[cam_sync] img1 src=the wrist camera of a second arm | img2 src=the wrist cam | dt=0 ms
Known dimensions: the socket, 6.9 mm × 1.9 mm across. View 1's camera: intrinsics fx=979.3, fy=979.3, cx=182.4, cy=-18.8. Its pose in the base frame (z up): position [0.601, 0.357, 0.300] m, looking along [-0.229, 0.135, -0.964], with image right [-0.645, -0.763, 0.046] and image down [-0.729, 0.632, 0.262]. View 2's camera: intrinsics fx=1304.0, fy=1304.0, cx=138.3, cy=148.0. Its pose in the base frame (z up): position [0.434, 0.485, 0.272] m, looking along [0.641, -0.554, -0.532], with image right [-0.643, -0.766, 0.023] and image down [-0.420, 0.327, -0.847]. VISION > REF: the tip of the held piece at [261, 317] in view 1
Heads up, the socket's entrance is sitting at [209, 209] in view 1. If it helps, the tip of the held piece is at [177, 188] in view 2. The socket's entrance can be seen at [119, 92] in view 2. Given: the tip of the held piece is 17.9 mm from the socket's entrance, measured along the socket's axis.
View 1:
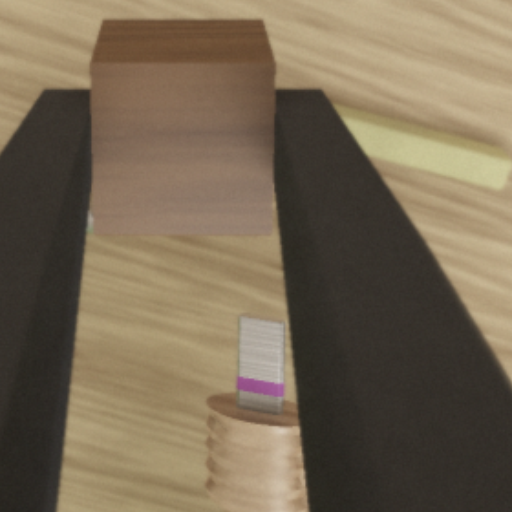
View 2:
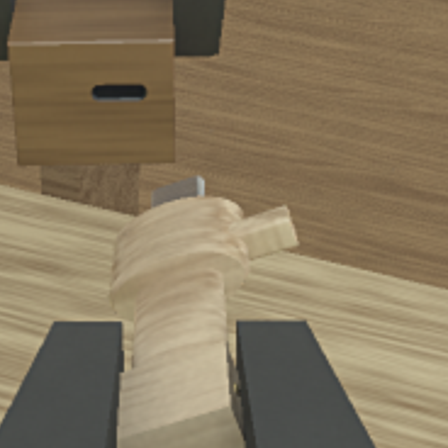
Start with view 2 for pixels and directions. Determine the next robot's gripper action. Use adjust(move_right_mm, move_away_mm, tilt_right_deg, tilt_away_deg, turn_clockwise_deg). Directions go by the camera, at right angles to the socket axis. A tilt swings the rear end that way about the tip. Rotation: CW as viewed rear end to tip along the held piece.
adjust(-7.4, -3.6, 1, 9, 19)
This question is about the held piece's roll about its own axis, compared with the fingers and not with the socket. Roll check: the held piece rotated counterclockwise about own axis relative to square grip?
yes
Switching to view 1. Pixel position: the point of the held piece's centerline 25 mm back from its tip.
[257, 493]
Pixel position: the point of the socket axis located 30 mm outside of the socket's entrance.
[208, 412]
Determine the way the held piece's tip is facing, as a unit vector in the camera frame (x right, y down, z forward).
[0.02, -1.00, -0.08]
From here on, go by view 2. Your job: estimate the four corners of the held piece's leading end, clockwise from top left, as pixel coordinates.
[150, 190], [201, 173], [205, 185], [154, 202]
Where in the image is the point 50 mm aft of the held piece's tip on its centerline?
[180, 417]
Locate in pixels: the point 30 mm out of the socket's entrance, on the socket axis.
[114, 218]
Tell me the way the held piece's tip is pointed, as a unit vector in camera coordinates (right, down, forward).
[0.02, -0.36, 0.93]
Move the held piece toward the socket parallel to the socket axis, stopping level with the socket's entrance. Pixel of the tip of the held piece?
[174, 116]
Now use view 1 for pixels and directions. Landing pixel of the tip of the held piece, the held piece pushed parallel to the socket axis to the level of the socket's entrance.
[264, 196]
